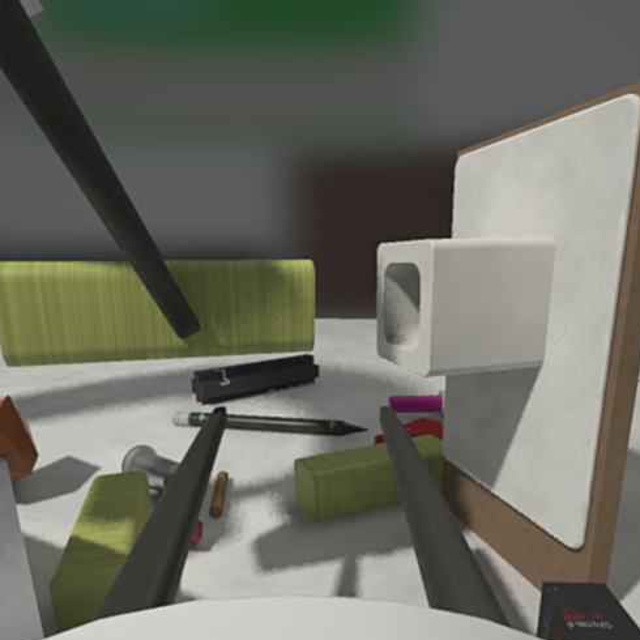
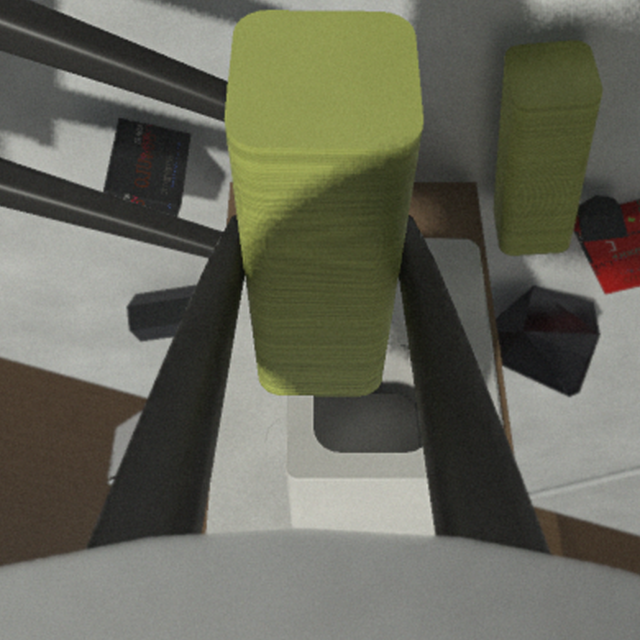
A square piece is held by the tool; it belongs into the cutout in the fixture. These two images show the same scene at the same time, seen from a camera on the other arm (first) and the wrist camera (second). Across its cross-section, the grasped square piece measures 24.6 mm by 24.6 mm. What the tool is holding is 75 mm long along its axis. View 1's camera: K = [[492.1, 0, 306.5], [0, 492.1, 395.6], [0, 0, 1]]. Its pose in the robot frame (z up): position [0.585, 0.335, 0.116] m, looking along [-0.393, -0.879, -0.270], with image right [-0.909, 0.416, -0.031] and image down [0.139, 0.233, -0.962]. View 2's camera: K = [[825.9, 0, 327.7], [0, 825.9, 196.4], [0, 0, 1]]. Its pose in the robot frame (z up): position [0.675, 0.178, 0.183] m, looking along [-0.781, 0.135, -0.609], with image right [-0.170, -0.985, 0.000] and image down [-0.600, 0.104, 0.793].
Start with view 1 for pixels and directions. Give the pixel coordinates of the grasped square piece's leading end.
(303, 304)

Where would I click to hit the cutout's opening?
(400, 306)

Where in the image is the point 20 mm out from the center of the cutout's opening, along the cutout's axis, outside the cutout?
(342, 309)

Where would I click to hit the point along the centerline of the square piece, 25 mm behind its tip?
(215, 307)

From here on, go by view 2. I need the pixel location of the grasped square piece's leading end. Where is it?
(320, 338)

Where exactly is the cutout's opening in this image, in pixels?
(371, 396)

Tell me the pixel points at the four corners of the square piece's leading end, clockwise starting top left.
(262, 284), (379, 285), (383, 396), (256, 395)

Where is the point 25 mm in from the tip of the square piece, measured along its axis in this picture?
(321, 274)

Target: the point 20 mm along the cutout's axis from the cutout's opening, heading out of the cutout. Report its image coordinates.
(374, 358)

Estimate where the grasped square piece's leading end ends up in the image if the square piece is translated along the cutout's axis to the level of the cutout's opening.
(321, 409)

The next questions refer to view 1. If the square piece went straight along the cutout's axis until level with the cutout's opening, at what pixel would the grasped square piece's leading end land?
(417, 298)

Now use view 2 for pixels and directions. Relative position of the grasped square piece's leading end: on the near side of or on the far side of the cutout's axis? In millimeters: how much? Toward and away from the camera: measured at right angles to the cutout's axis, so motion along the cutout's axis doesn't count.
Near side, 4 mm

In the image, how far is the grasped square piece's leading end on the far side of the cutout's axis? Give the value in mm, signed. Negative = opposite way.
-4

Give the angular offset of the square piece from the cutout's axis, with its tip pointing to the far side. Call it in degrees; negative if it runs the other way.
+1

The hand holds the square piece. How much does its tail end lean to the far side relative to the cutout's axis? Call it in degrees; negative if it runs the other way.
-1

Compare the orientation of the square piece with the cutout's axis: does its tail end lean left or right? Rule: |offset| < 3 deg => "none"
none
